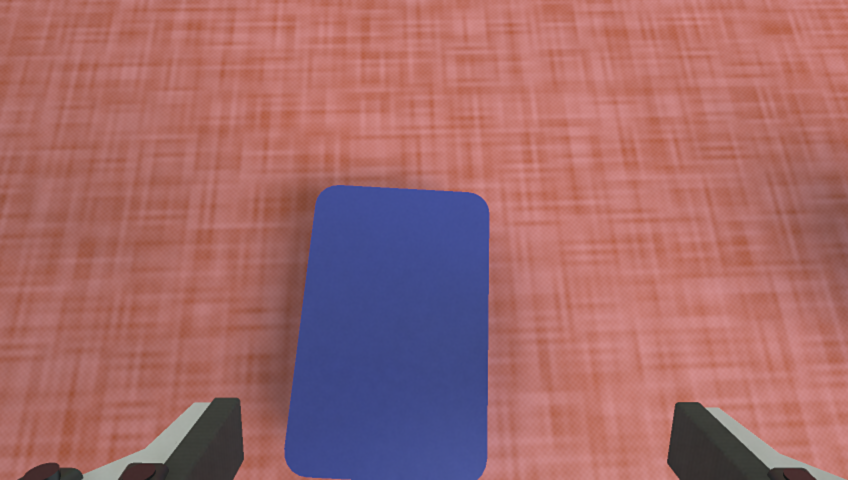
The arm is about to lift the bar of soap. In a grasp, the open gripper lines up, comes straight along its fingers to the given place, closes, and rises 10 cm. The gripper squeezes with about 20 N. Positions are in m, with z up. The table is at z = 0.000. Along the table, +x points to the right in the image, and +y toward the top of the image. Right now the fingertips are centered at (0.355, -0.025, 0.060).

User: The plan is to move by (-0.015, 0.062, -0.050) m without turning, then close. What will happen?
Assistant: It's held firmly, and lifts cleanly.

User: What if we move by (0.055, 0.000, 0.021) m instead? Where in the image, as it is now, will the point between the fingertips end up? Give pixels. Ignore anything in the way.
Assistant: (782, 438)

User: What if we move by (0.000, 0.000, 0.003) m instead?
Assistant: (459, 431)

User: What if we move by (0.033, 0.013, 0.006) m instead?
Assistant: (613, 366)

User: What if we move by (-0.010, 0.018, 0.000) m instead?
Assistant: (411, 347)

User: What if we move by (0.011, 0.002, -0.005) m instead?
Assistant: (502, 420)
